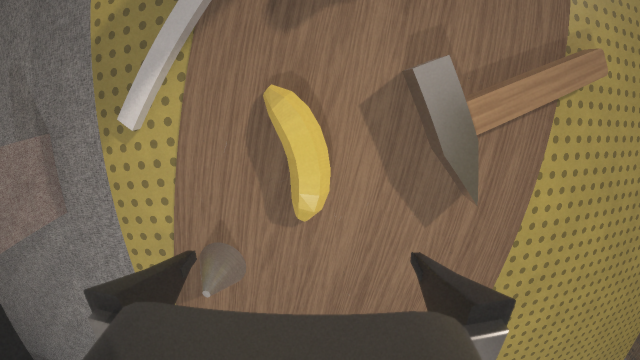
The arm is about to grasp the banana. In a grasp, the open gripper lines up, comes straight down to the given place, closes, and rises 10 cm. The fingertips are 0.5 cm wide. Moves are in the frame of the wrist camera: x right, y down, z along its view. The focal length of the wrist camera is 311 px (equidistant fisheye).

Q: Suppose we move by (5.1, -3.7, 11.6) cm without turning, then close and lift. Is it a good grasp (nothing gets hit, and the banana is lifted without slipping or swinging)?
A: No

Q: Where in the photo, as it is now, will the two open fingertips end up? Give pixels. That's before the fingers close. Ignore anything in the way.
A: (313, 175) and (430, 175)

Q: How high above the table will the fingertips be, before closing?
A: 1.7 cm
